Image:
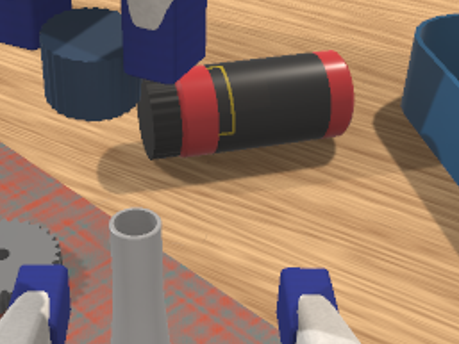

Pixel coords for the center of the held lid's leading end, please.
x=93, y=92

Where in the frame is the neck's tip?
x=135, y=222

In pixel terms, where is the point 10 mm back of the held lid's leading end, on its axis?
x=91, y=41

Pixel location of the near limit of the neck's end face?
x=136, y=238

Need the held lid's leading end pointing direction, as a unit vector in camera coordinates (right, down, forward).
[-0.04, 0.70, 0.72]

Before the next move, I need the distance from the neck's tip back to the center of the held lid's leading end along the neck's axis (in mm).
35.3 mm

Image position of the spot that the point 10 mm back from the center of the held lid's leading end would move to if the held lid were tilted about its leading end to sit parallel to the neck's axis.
x=89, y=37

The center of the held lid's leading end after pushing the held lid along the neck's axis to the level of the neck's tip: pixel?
x=105, y=250

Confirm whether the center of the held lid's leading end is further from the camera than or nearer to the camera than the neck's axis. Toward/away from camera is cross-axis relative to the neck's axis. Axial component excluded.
Nearer

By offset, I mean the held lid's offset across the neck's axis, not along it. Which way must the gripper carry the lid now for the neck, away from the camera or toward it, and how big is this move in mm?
Away from the camera, 8.7 mm.

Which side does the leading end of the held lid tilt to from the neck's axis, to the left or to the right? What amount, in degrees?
Left, 1.8 degrees

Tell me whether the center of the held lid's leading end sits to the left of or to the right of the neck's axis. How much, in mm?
Left, 6.5 mm

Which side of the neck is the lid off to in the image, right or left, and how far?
Left, 6.5 mm

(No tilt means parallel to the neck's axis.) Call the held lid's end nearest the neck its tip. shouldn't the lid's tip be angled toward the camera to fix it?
yes
